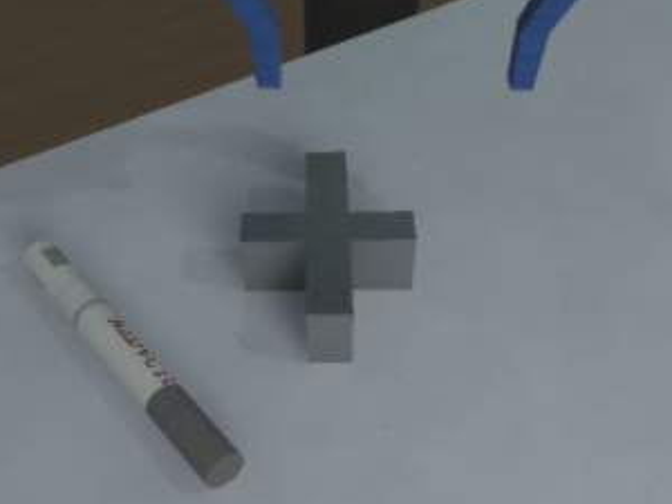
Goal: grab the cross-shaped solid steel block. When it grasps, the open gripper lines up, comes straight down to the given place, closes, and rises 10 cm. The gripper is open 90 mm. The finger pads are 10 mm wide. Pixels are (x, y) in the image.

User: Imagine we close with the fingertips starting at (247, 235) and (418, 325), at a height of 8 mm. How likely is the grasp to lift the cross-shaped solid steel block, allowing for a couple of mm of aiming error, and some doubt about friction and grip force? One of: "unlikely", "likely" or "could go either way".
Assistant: likely
